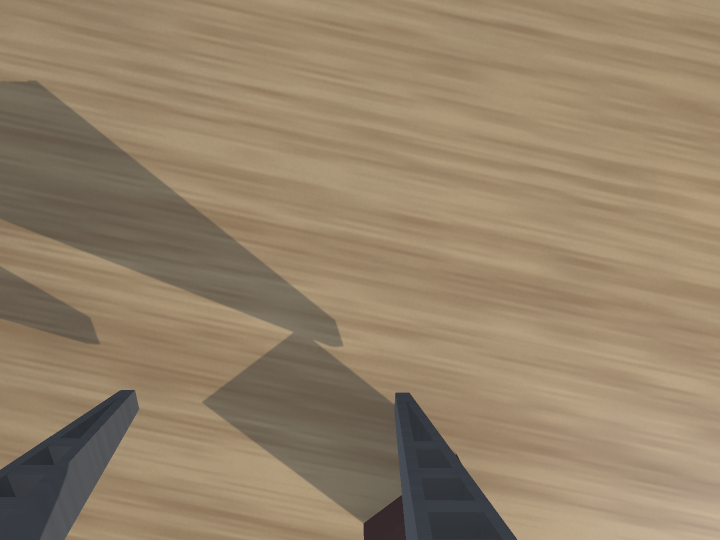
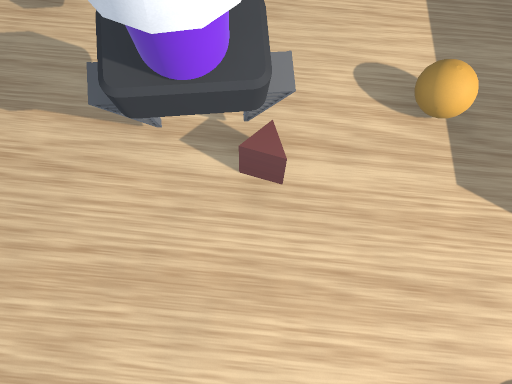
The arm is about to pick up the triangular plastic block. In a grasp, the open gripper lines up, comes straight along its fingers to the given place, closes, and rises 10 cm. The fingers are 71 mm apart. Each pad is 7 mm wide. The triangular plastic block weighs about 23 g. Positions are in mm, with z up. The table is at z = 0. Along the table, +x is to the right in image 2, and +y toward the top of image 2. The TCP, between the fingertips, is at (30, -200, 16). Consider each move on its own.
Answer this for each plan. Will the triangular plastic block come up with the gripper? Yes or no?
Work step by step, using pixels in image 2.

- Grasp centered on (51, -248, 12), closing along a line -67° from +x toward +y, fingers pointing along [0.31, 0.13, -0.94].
Open fingertips: (210, 138) and (241, 207)
Their height above the table: 12 mm
Way in: clear.
Between the pads: nothing. They close 11 mm to the side of it.
Answer: No

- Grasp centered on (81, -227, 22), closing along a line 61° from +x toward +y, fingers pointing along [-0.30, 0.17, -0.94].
Open fingertips: (240, 176) and (281, 114)
Their height above the table: 22 mm
Way in: clear.
The fingers overlap it by 21 mm from their tips.
Width at the pads: 33 mm
Once gripped, the pads press on it about 5° from head-on.
Weight: about 23 g
Center of mass: (264, 155)
The pads can hold that.
Answer: Yes

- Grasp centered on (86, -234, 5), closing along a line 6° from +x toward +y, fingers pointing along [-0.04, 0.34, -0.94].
Open fingertips: (226, 165) and (308, 158)
Their height above the table: 5 mm
Way in: clear.
The fingers overlap it by 39 mm from their tips.
Width at the pads: 35 mm
Once gripped, the pads press on it head-on.
Weight: about 23 g
Center of mass: (264, 155)
The pads can hold that.
Answer: Yes

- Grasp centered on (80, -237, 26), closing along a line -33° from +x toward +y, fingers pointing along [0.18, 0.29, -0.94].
Open fingertips: (224, 131) and (299, 172)
Their height above the table: 26 mm
Way in: clear.
The fingers overlap it by 17 mm from their tips.
Width at the pads: 37 mm
Once gripped, the pads press on it about 10° from head-on.
Weight: about 23 g
Center of mass: (264, 155)
The pads can hold that.
Answer: Yes
